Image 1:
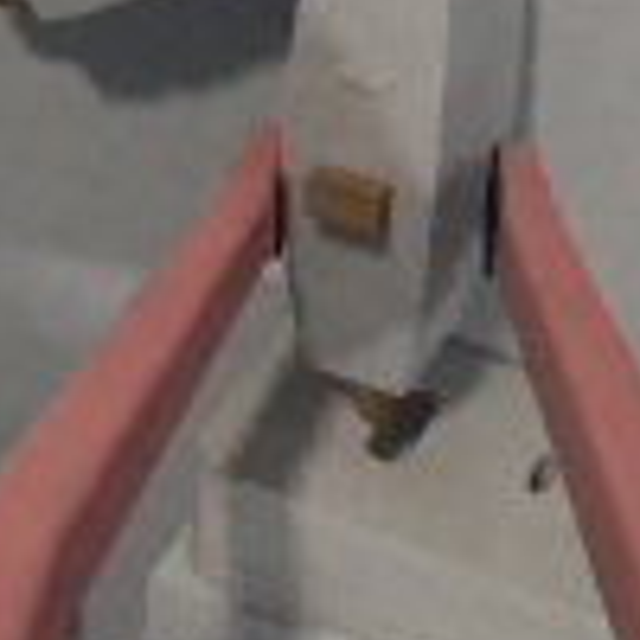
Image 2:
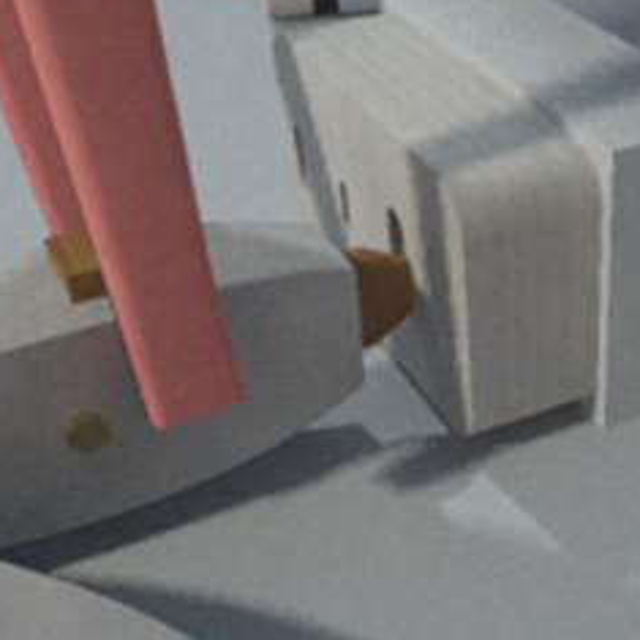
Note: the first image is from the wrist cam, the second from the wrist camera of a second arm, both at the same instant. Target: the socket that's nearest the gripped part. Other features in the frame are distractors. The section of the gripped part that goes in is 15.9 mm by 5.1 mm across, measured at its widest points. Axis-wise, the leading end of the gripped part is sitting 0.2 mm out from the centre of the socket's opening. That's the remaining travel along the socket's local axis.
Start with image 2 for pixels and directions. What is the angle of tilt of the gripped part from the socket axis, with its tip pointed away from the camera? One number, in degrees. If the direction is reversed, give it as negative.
3
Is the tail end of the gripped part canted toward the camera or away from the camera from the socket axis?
Toward
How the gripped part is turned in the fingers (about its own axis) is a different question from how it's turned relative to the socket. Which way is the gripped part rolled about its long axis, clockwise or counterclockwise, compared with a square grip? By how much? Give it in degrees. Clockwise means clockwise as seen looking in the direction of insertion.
22 degrees clockwise
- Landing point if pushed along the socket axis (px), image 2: (409, 284)
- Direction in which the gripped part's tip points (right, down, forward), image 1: [-0.09, 0.89, 0.45]
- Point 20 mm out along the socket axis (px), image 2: (263, 297)
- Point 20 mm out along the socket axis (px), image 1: (423, 304)
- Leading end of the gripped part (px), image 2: (408, 284)
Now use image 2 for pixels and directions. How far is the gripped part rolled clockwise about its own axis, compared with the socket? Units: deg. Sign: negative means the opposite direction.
3
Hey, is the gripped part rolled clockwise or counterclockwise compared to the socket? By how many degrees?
3 degrees clockwise
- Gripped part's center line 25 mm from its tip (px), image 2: (240, 334)
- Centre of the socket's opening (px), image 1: (403, 422)
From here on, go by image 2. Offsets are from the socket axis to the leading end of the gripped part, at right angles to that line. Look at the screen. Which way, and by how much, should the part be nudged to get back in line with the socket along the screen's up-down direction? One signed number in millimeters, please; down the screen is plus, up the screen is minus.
-3.5 mm
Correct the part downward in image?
No
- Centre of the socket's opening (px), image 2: (397, 262)
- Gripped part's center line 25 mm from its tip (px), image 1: (393, 254)
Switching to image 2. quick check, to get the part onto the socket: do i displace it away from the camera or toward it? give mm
away from the camera, 2.7 mm
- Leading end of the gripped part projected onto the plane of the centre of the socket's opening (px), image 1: (379, 405)
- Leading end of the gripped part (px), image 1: (380, 404)
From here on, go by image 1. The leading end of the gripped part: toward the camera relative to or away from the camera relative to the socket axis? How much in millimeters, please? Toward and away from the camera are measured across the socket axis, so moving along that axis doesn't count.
2.6 mm away
